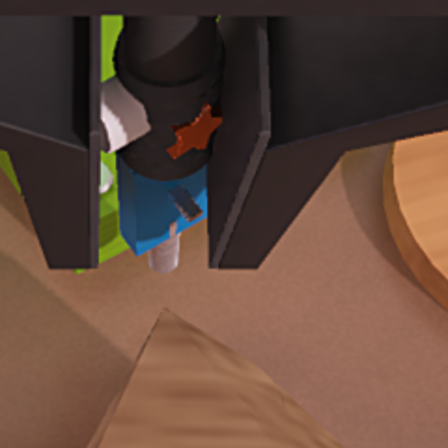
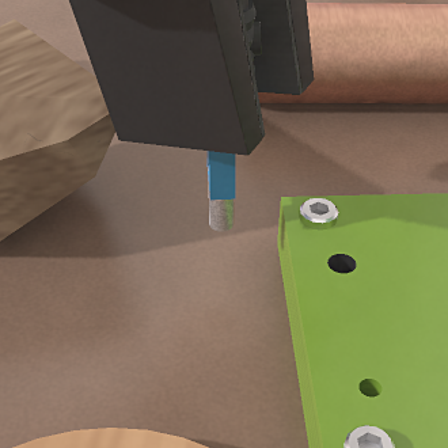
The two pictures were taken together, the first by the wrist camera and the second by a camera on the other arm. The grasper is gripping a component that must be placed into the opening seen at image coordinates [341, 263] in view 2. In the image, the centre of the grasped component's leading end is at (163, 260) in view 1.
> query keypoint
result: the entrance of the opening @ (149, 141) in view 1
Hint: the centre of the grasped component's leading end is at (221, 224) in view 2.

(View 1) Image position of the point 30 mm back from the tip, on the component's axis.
(167, 97)

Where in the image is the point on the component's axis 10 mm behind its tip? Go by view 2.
(220, 171)

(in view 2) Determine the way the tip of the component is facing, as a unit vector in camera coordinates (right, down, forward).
[-0.01, 0.80, 0.60]

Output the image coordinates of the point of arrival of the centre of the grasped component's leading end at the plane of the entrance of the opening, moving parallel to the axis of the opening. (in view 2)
(221, 226)

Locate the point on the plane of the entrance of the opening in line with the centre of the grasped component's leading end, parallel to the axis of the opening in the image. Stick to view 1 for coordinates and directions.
(162, 262)

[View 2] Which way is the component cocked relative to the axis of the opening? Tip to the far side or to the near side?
Near side

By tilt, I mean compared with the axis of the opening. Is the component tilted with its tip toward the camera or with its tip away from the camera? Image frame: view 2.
It's tilted 5° with its tip toward the camera.

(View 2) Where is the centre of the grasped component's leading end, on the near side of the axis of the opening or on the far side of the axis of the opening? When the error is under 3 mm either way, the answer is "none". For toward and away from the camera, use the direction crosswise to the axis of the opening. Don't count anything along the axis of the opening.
Far side

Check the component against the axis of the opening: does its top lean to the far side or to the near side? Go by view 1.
Near side

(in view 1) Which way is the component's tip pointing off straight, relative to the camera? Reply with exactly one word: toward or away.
away
